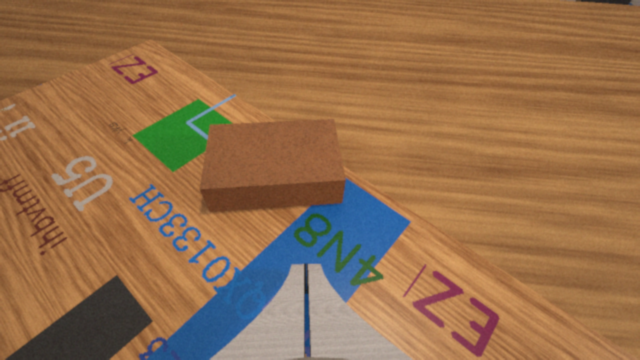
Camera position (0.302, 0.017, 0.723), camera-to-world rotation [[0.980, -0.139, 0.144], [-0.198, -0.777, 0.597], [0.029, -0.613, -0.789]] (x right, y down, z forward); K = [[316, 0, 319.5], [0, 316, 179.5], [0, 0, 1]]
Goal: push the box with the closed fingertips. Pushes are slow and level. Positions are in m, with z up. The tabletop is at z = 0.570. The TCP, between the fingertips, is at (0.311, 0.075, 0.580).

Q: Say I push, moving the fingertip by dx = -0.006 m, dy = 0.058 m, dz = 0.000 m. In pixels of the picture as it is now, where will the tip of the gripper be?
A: (279, 175)

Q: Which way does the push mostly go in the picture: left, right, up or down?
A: up

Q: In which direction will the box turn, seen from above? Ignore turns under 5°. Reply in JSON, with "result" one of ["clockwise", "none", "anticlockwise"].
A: {"result": "none"}

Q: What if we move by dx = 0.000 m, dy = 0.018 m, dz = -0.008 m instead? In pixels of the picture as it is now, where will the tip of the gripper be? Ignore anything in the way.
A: (300, 240)

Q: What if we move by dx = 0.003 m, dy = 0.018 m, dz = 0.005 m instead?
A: (305, 227)
